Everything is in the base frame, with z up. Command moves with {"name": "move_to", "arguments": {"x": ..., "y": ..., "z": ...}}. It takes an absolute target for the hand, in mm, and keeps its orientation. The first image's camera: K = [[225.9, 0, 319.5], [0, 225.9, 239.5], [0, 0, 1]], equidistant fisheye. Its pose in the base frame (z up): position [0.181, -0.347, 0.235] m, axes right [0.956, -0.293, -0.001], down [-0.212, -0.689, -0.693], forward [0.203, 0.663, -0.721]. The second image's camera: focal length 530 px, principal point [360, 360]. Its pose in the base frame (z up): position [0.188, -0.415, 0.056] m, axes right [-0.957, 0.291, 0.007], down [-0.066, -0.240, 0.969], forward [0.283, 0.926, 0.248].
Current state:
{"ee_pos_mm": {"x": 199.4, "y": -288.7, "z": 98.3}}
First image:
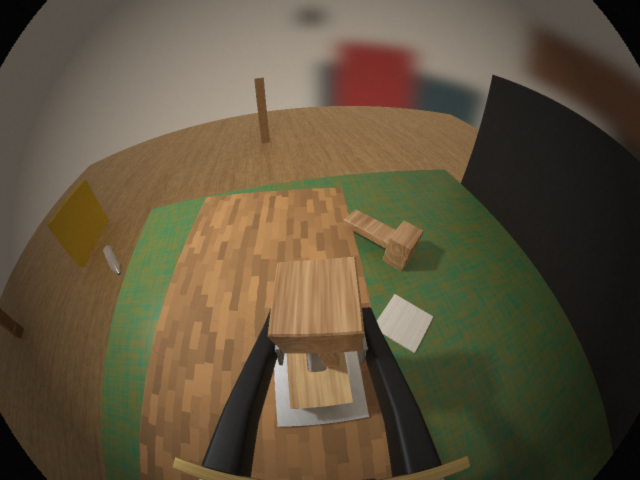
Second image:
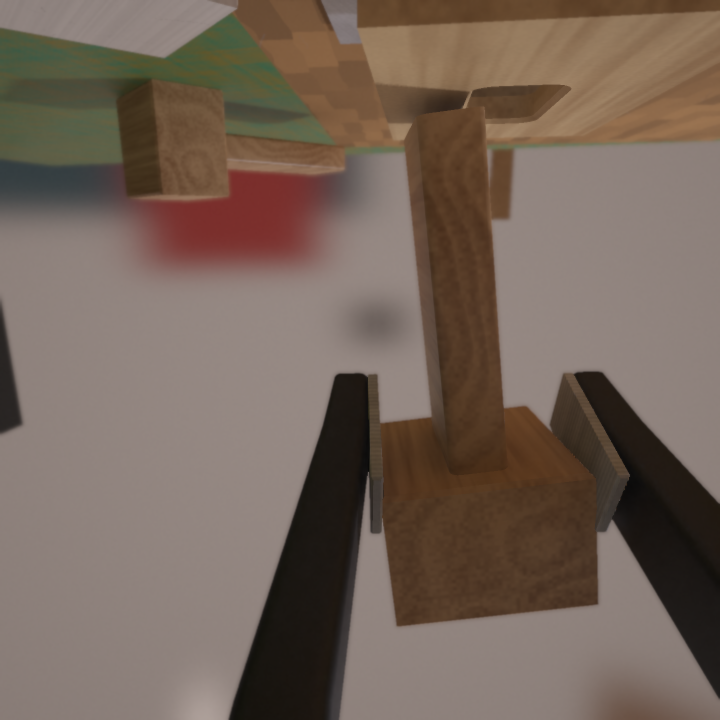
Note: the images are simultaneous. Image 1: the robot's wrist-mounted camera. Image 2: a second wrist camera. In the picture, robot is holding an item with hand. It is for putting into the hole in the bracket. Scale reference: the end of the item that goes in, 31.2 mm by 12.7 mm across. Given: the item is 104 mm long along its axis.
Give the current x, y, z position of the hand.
{"x": 199.4, "y": -288.7, "z": 98.3}

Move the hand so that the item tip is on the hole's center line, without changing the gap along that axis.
{"name": "move_to", "arguments": {"x": 186.0, "y": -286.6, "z": 98.3}}
